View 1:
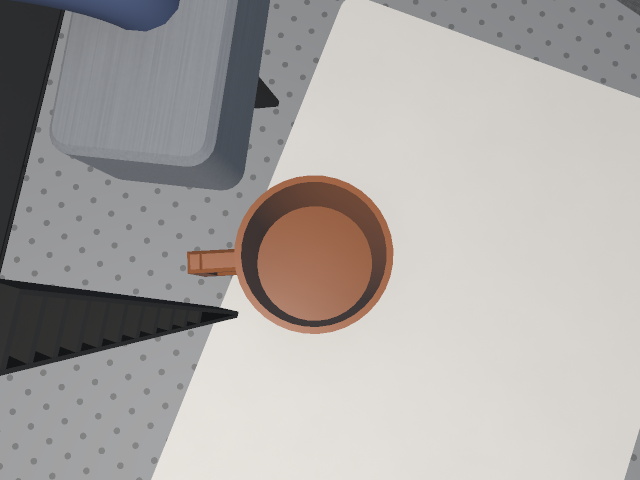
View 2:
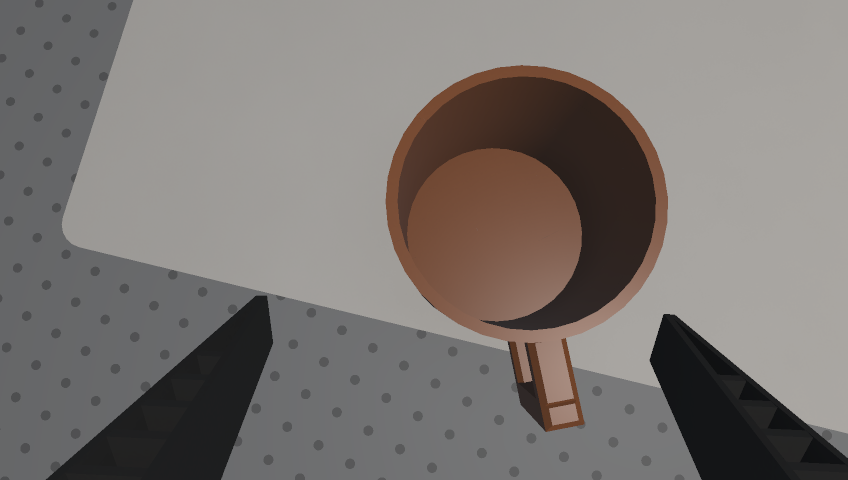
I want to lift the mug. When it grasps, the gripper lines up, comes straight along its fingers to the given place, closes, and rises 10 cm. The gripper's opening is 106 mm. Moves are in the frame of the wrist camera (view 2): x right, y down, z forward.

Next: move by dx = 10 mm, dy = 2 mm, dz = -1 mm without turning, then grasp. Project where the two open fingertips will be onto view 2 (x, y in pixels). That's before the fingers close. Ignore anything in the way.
(305, 327) and (694, 345)

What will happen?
The fingers miss it, and close on air.

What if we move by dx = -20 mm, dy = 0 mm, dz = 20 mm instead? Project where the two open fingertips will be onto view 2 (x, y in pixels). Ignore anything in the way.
(223, 310) and (562, 325)

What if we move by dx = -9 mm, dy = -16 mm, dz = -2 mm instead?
(236, 261) and (627, 278)
